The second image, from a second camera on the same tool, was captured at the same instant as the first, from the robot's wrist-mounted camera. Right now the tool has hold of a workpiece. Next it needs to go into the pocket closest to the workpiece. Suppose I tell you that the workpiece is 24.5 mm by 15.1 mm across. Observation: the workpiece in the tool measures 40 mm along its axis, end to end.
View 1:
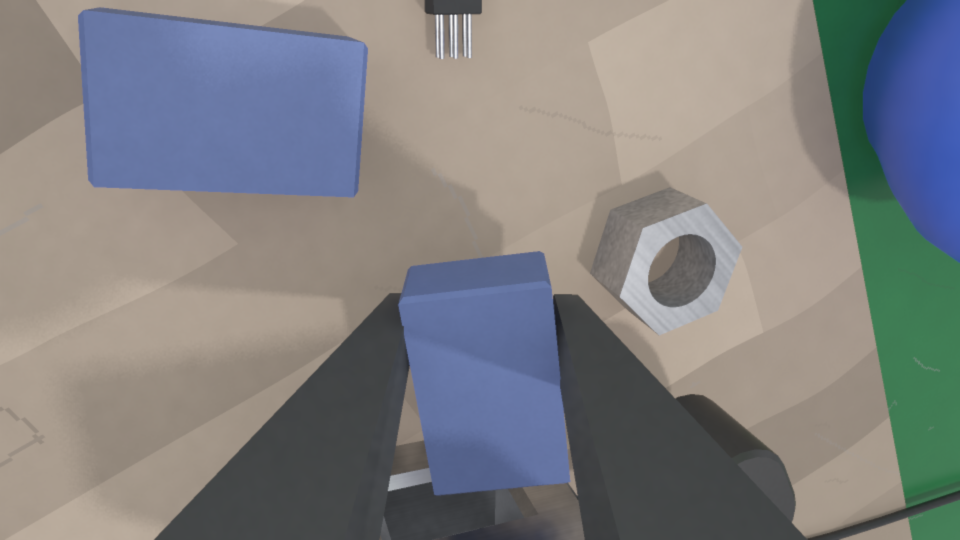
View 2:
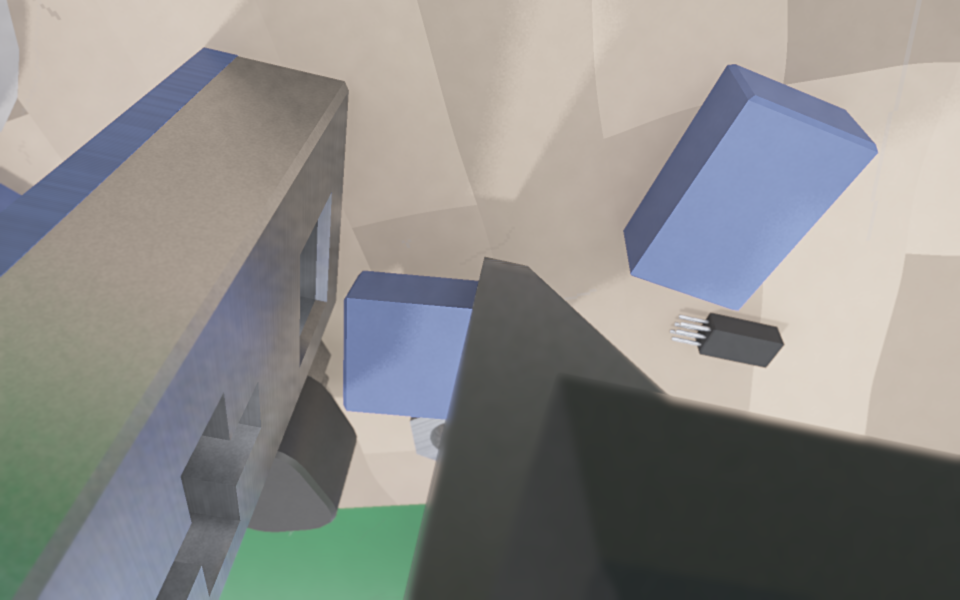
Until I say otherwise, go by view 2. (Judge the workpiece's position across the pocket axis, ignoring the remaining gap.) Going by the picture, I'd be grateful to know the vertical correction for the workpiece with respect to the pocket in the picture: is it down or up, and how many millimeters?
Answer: Up, 9.8 mm
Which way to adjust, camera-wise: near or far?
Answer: Near.
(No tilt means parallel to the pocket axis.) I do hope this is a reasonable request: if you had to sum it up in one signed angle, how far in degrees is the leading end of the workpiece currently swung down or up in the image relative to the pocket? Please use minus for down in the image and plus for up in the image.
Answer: -7°
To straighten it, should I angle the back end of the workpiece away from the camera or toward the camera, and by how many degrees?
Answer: Away from the camera, 4 degrees
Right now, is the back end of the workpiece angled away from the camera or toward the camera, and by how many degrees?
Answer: Toward the camera, 4 degrees
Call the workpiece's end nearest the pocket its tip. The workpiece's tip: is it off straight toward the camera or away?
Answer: Away, by 4°.
